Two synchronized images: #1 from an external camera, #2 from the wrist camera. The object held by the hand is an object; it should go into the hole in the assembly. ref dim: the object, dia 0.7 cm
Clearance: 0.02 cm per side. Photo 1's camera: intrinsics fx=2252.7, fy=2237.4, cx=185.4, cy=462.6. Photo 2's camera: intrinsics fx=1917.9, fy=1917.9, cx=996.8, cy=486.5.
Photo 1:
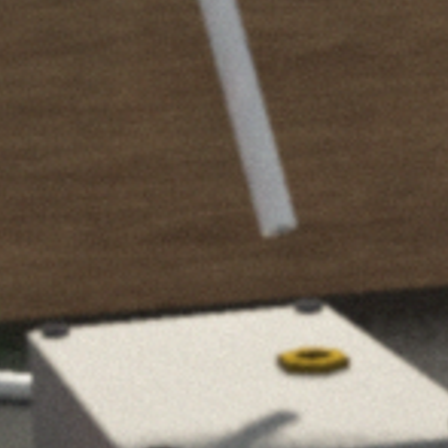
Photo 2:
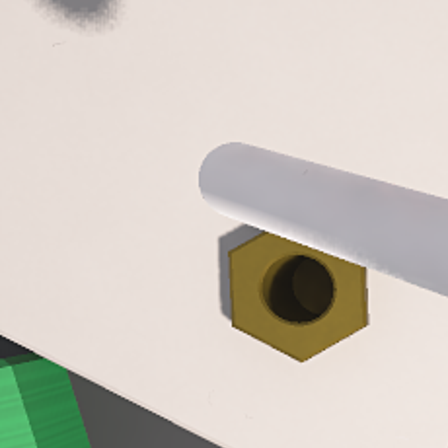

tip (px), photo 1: [279, 229]
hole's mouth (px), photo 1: [313, 354]
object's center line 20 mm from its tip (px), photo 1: [254, 138]
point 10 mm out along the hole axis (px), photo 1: [312, 308]
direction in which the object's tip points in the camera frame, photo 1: [0.25, 0.96, -0.13]
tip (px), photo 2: [237, 180]
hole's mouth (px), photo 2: [297, 288]
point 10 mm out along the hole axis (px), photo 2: [284, 290]
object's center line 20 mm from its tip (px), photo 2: [315, 205]
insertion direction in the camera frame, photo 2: [-0.22, -0.12, 0.97]
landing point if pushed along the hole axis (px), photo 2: [280, 189]
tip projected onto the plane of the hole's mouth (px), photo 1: [282, 366]
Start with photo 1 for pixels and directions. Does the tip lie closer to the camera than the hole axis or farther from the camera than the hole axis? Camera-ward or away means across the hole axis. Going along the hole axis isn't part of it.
closer
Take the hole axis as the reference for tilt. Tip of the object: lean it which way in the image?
Left
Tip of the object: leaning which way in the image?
Right
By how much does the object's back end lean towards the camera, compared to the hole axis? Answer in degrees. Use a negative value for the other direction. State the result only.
-24
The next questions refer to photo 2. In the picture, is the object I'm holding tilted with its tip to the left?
Yes
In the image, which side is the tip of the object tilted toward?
Left
